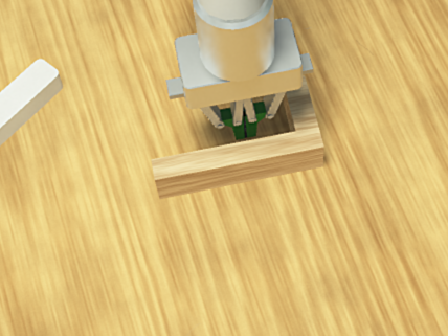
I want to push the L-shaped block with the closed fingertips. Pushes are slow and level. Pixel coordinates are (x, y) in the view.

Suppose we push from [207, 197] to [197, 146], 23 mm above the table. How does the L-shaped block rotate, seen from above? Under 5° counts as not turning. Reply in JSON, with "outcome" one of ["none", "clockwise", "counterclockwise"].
{"outcome": "clockwise"}
